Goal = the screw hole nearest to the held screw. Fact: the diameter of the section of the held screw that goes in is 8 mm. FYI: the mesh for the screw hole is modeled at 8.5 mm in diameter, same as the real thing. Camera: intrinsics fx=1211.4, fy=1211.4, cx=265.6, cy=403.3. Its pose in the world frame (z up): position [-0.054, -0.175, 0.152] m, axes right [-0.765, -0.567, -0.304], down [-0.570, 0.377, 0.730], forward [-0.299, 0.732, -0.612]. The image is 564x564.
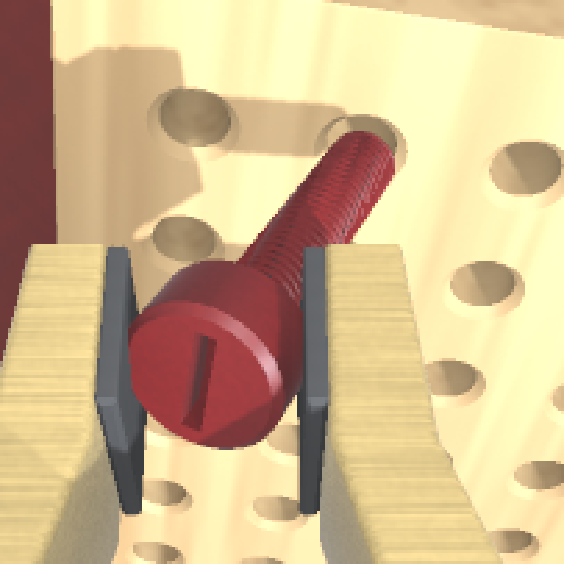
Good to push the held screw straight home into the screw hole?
No. Swing the held screw's back end 17° right and 14° farther from the camera, pivoting on its tip. Shift the held screw 4.2 mm farther from the camera. Then push it straight in.
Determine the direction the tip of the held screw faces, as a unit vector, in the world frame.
[-0.18, 0.12, -0.98]
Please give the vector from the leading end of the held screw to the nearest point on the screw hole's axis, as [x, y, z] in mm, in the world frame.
[-2.2, 3.5, 0.0]
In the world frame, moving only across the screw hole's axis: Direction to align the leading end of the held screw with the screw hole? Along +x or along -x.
-x
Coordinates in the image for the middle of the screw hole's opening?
(360, 151)
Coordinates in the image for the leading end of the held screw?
(362, 161)
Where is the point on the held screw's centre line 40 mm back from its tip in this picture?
(221, 352)
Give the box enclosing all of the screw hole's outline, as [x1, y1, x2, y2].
[324, 122, 396, 179]
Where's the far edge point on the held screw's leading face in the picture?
(358, 192)
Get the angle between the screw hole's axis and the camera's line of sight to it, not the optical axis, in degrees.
40°
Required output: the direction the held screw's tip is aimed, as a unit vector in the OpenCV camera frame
[0.37, -0.57, 0.74]
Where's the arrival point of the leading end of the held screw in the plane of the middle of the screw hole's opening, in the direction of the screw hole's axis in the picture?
(365, 123)
